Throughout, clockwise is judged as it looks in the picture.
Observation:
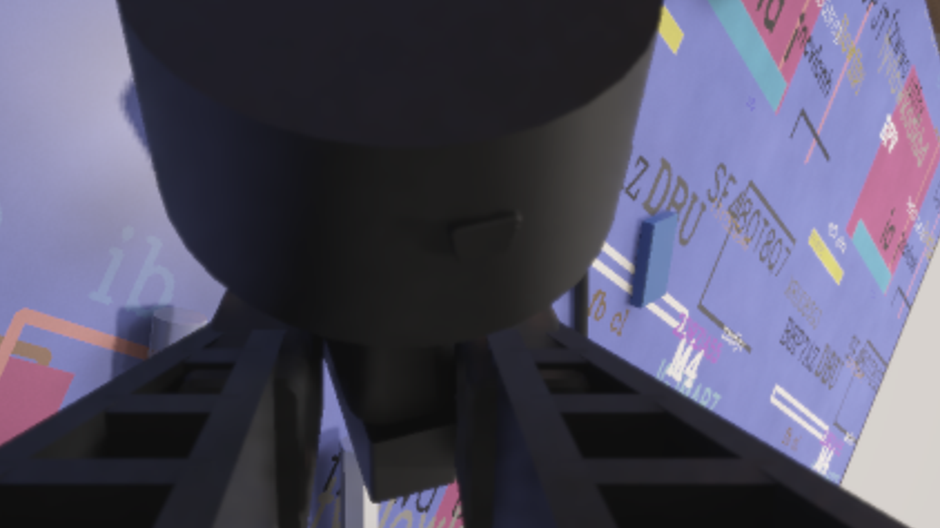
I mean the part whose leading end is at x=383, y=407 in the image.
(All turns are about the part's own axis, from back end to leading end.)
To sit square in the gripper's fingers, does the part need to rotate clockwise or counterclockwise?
Clockwise
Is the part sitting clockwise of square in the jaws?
No
